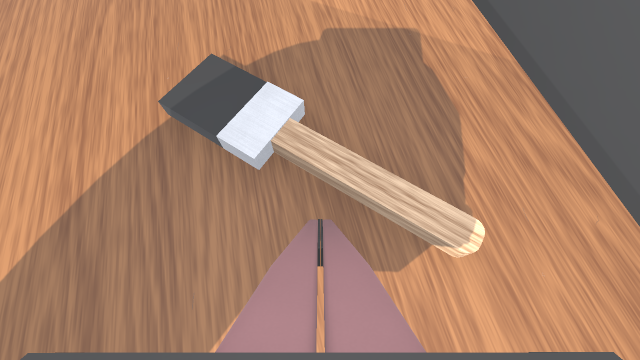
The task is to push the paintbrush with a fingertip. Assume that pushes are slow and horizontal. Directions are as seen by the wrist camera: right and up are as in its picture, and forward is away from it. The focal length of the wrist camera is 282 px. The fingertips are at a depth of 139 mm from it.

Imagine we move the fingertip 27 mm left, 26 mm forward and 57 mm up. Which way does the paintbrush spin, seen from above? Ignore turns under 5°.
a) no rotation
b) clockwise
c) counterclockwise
a

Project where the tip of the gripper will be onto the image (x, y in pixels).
(273, 122)
